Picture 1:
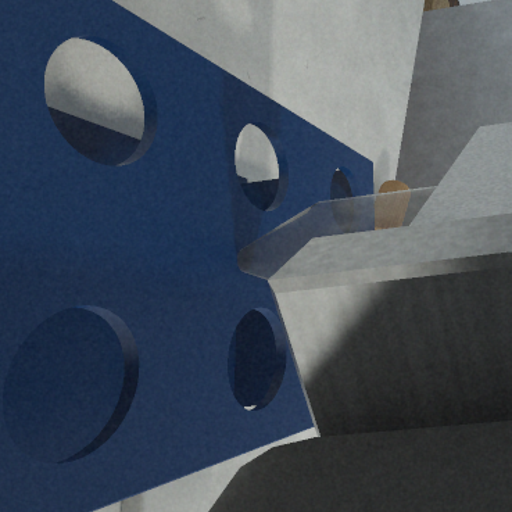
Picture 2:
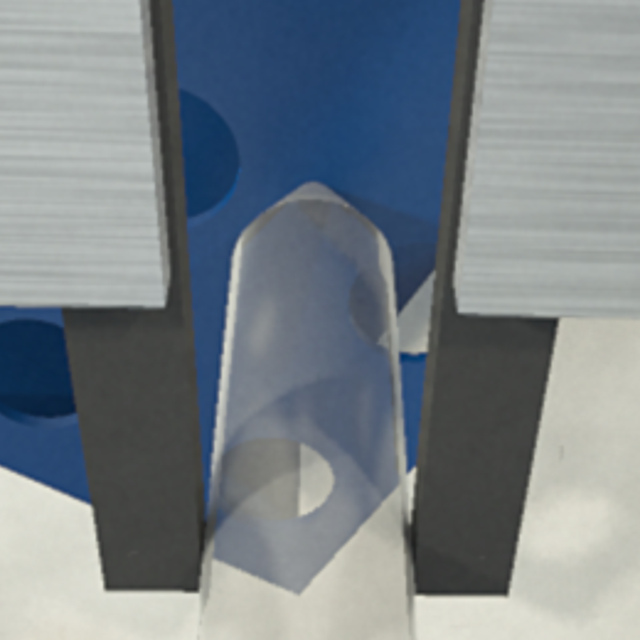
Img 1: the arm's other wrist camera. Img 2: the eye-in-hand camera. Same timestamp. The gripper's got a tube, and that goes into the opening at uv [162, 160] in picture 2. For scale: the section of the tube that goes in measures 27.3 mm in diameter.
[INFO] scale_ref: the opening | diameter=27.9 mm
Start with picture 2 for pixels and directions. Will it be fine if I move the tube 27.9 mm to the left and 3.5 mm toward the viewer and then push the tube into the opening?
Yes. It's already straight, so go ahead.

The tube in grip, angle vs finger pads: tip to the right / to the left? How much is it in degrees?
0°
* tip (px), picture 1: (244, 260)
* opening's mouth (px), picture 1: (259, 357)
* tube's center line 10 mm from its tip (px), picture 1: (278, 255)
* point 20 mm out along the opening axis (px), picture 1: (326, 350)
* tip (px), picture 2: (313, 199)
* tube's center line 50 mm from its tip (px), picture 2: (311, 361)
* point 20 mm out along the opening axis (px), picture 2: (151, 217)
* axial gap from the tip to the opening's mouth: 0.2 mm
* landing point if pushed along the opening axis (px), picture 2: (313, 199)
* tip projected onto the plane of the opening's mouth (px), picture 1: (244, 260)
